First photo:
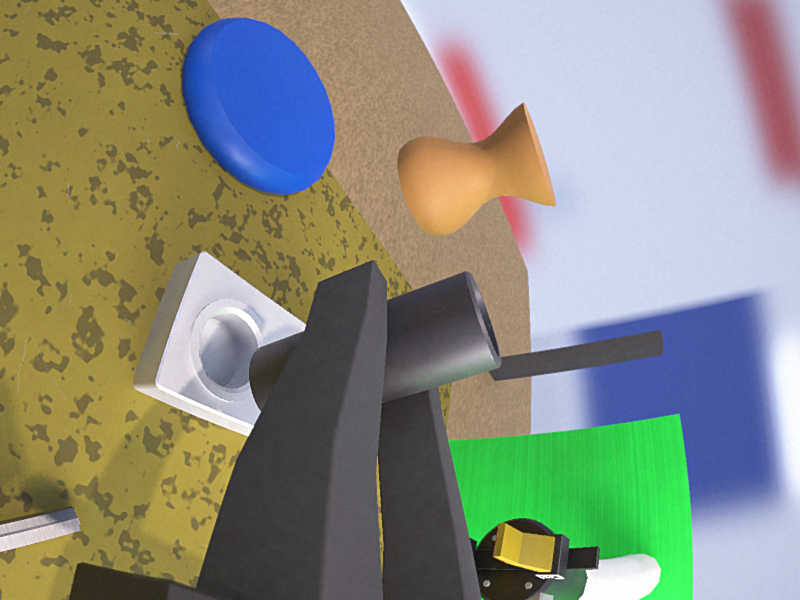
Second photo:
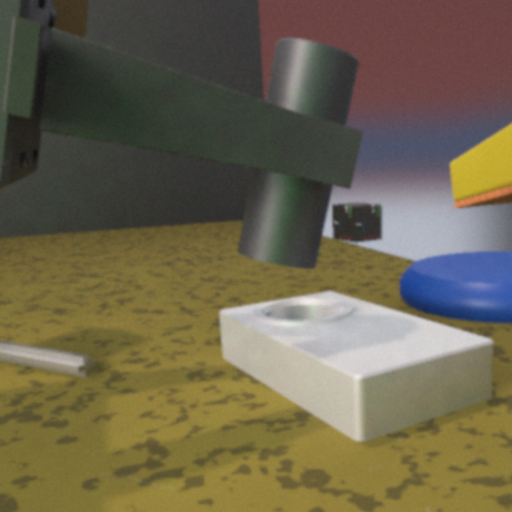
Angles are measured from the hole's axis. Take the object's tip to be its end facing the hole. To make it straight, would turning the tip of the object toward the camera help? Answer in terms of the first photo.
No
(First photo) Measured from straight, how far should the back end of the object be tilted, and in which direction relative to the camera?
11.1°, toward the camera
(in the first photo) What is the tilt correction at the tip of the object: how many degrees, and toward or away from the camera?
11.1° away from the camera
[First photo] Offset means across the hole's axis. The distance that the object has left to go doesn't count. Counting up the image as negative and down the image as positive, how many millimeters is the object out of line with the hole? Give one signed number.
+15 mm
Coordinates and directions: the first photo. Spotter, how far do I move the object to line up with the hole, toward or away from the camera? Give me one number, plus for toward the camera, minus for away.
-1 mm
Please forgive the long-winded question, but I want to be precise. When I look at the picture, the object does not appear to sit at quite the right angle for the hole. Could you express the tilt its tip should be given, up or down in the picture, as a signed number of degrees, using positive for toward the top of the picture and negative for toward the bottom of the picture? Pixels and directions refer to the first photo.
+9.4°
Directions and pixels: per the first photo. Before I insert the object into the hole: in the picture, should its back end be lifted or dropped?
Dropped
